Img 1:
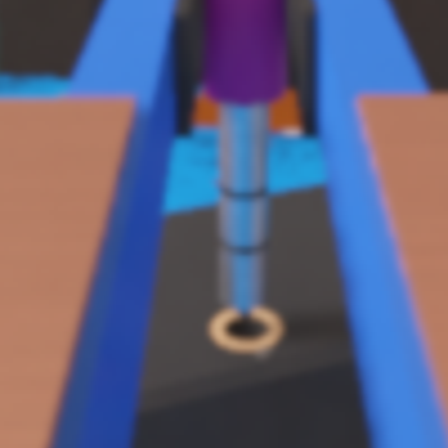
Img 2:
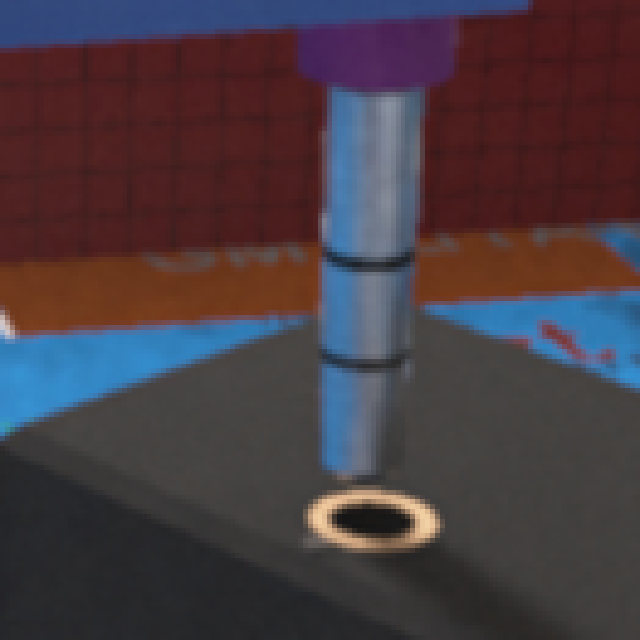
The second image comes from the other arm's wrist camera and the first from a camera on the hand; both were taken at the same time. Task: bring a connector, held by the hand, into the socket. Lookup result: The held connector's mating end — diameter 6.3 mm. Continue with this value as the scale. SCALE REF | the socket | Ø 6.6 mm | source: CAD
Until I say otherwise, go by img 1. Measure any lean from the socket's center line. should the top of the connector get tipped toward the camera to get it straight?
no
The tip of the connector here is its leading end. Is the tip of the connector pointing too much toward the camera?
No
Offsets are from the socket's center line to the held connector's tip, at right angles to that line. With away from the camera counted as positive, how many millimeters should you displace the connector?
1.1 mm
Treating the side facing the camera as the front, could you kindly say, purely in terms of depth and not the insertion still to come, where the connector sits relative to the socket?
In front of it
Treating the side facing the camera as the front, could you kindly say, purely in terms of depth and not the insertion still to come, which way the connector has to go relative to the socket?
Toward the back
